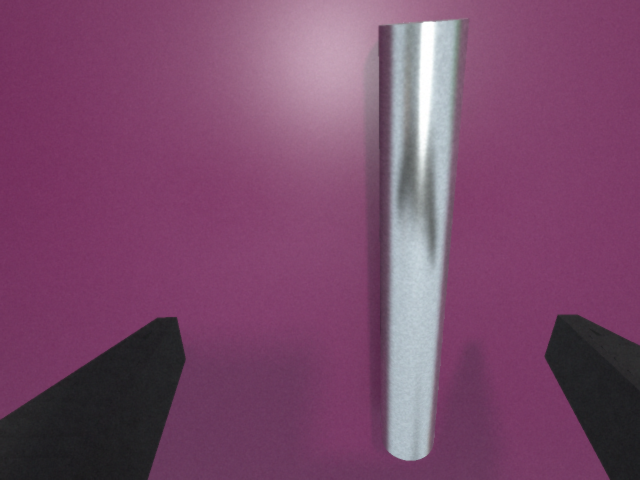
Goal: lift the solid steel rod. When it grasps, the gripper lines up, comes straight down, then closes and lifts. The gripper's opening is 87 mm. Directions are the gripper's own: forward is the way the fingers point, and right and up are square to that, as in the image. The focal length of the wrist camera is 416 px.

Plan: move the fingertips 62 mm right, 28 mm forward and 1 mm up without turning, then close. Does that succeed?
No

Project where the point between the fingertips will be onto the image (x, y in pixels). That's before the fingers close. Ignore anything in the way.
[565, 269]

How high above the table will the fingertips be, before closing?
7 mm

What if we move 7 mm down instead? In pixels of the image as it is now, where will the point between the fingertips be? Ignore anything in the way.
[364, 361]

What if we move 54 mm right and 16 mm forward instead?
[561, 296]

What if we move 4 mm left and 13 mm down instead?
[348, 379]
